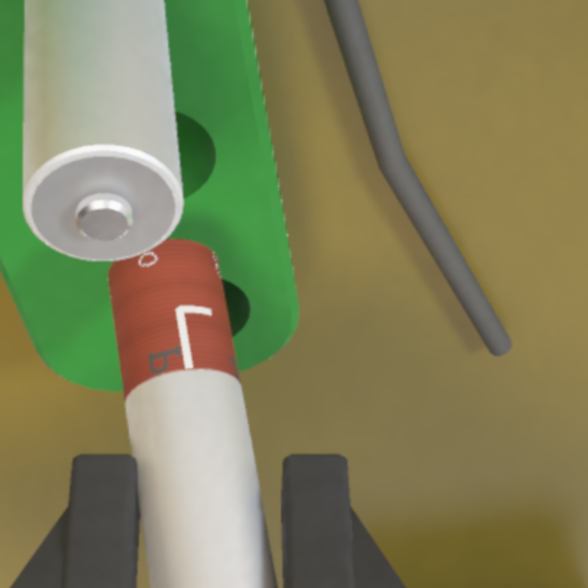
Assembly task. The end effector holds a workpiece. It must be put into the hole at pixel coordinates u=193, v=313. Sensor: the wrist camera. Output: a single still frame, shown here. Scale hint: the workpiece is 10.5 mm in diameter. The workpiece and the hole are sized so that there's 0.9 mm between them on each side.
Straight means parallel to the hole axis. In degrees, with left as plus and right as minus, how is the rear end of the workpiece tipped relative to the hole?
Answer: -4°

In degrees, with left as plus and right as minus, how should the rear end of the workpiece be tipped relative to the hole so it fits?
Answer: +4°

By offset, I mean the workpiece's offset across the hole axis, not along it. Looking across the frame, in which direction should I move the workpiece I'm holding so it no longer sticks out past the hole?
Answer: To the right.

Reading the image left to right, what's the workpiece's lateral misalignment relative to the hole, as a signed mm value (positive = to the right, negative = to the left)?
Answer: -2.7 mm

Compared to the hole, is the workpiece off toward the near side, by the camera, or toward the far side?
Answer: Toward the near side, 15.5 mm.

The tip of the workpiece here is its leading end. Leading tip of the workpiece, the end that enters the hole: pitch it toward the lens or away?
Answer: Away

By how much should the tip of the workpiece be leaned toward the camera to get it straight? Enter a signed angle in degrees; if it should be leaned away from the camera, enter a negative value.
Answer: -11°

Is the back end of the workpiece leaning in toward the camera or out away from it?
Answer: away
